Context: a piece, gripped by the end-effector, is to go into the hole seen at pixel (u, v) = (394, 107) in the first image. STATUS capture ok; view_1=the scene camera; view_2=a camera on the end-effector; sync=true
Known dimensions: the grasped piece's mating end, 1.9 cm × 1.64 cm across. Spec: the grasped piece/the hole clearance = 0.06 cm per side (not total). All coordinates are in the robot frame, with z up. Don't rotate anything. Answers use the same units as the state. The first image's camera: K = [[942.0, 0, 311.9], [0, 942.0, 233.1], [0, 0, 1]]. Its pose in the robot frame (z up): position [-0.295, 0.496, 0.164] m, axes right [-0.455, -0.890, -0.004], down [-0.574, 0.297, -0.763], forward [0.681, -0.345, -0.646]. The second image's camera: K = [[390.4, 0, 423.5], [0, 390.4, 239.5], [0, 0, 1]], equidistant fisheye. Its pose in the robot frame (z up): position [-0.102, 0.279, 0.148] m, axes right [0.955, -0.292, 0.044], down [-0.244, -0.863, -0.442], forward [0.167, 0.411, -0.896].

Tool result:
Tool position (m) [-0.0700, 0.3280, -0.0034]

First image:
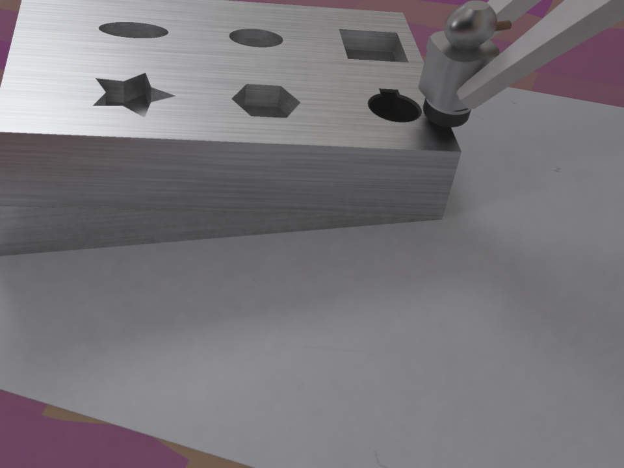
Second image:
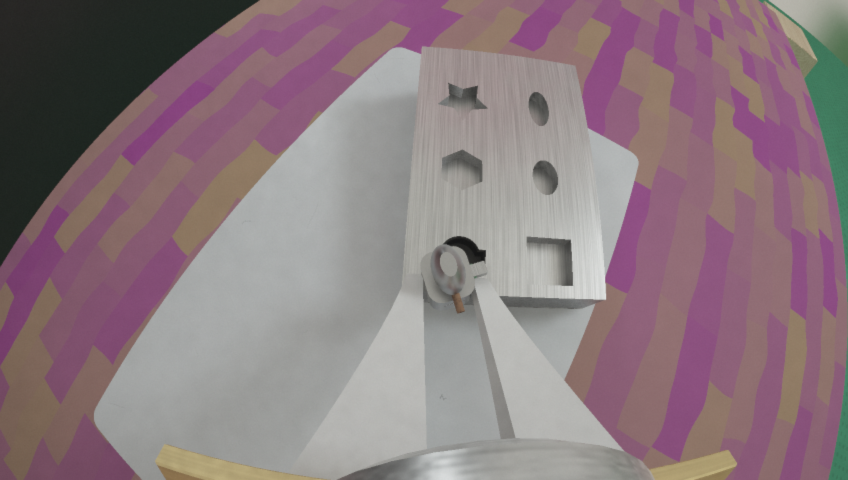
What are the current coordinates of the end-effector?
[-0.0700, 0.3280, -0.0034]
